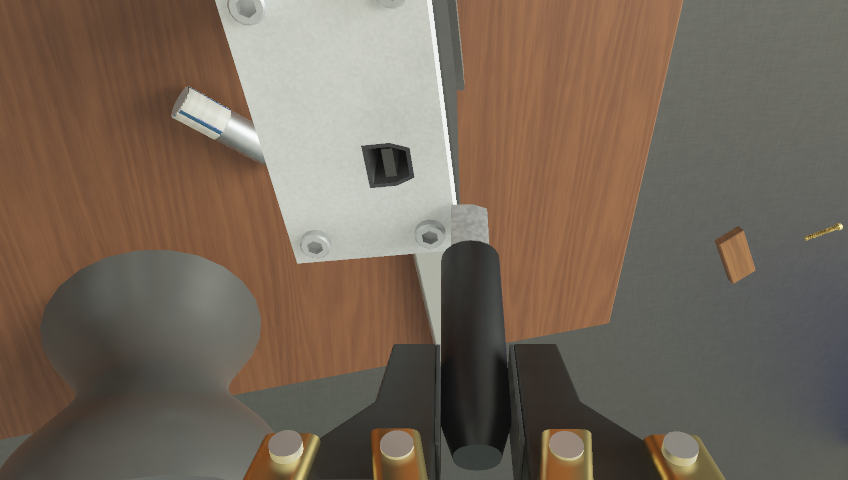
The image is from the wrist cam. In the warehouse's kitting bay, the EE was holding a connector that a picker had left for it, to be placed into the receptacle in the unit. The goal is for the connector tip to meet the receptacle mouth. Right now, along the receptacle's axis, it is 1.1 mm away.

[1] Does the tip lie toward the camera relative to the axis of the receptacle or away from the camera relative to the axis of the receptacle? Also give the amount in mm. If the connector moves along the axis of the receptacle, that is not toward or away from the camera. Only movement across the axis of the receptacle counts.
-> away, 12 mm

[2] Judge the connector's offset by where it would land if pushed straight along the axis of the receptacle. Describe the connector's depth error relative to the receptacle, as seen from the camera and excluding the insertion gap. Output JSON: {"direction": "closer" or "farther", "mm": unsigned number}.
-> {"direction": "farther", "mm": 12}

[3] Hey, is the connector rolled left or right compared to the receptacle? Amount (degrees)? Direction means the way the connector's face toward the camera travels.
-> right, 6 degrees

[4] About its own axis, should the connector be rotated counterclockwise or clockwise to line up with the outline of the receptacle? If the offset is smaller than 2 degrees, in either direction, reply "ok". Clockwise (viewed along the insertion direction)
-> counterclockwise

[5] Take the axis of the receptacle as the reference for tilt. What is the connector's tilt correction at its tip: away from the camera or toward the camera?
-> The tip needs 7° away from the camera.

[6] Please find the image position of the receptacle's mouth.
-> (388, 165)

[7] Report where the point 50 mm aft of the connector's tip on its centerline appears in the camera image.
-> (476, 438)

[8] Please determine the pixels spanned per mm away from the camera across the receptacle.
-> 4.3

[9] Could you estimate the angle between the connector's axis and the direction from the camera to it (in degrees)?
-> 43 degrees

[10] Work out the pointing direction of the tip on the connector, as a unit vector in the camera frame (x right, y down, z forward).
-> [0.02, -0.71, 0.71]

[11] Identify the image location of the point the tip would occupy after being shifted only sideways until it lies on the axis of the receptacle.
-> (388, 168)

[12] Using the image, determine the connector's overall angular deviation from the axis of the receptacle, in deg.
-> 7 degrees
